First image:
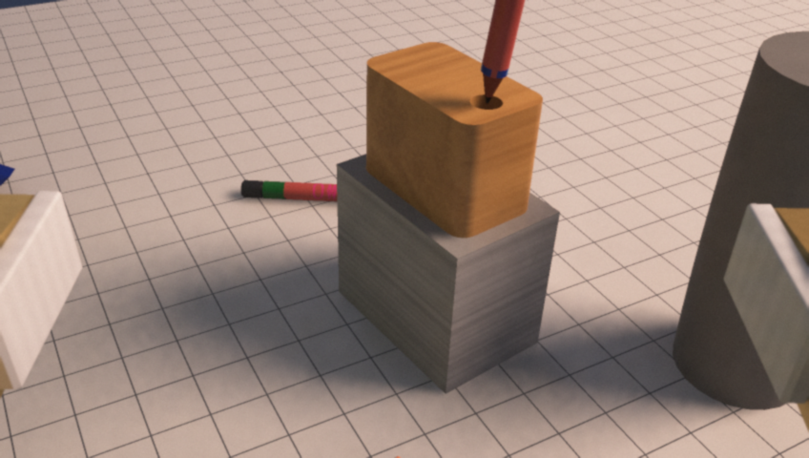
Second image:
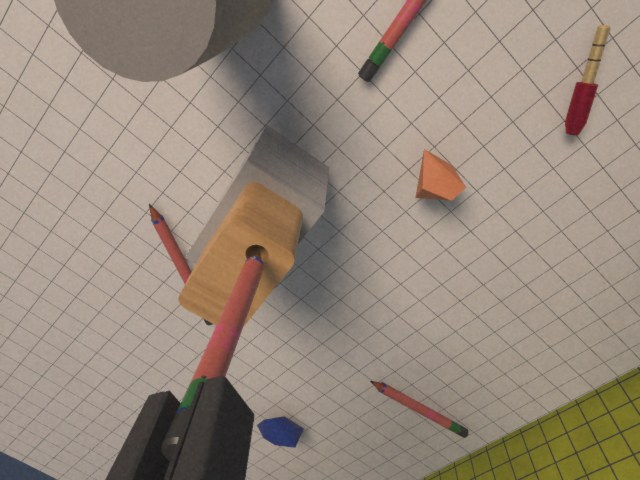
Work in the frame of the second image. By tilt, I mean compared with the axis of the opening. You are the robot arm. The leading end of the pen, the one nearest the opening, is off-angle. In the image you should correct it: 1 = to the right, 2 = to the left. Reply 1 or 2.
2

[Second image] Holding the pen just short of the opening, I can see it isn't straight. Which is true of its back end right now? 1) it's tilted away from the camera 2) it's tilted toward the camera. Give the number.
2

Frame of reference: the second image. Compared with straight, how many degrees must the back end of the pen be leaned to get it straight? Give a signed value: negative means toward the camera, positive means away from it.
+6°

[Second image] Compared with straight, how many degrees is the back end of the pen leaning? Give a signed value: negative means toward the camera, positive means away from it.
-6°

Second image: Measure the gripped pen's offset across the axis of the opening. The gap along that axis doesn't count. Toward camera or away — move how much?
0.7 mm away from the camera.

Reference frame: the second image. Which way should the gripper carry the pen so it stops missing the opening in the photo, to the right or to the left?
It should carry it to the left.

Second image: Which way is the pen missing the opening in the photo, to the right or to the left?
It's missing it to the right.

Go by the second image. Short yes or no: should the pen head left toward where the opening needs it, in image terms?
Yes
